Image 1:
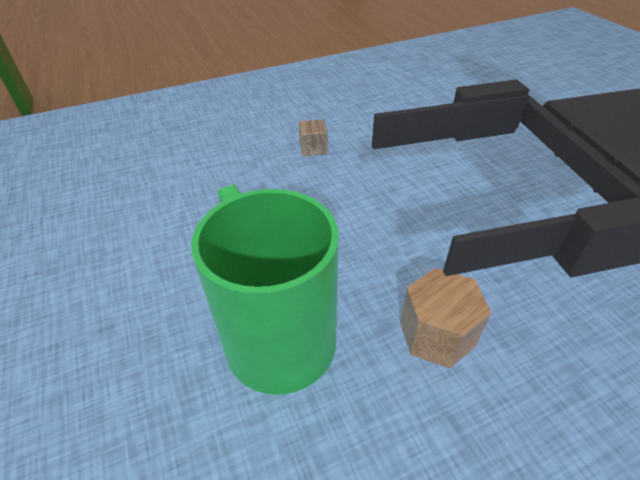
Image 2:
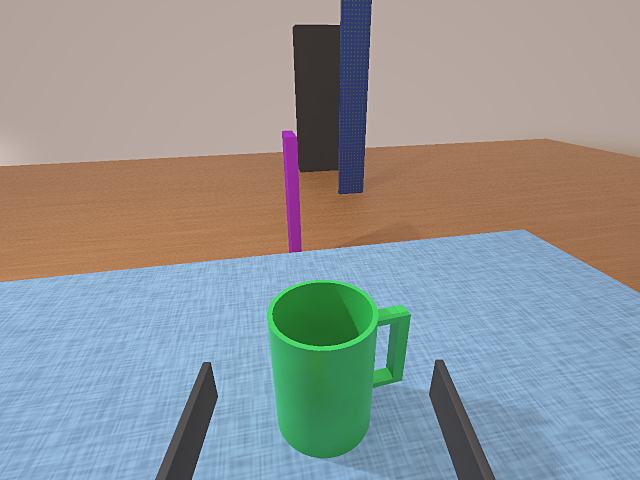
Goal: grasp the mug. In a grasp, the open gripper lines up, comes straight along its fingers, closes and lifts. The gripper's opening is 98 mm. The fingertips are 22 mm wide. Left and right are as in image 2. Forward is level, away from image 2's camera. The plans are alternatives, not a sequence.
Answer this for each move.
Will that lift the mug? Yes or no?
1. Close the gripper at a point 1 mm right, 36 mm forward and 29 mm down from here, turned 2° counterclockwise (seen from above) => No
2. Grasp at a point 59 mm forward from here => No
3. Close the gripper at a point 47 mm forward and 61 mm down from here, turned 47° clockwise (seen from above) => No
